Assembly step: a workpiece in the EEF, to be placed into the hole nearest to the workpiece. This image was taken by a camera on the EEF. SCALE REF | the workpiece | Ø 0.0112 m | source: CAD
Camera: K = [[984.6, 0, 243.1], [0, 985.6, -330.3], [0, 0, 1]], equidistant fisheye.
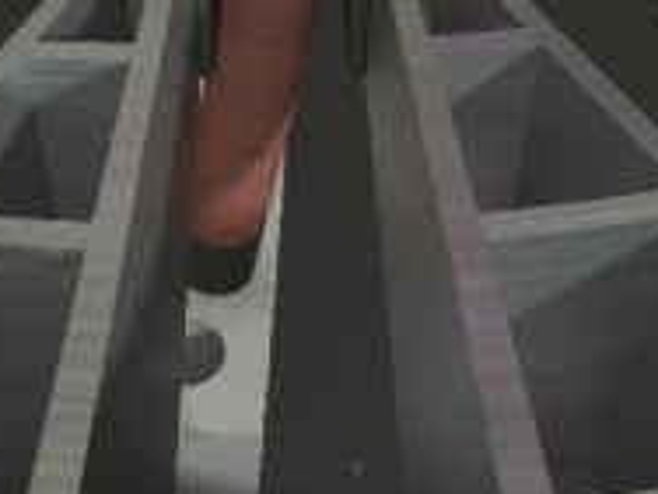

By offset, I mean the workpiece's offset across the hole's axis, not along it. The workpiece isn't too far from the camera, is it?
Yes, it is.

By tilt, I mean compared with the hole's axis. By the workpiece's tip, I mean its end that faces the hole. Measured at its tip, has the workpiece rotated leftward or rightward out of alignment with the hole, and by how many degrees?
Leftward, 6.8°

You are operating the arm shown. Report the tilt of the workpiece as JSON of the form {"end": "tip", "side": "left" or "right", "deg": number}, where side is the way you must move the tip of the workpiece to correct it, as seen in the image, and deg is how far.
{"end": "tip", "side": "right", "deg": 6.8}

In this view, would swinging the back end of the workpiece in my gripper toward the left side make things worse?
No

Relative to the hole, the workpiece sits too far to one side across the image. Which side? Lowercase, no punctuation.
right

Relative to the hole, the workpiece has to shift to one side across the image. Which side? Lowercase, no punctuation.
left

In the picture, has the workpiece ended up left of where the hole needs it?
No
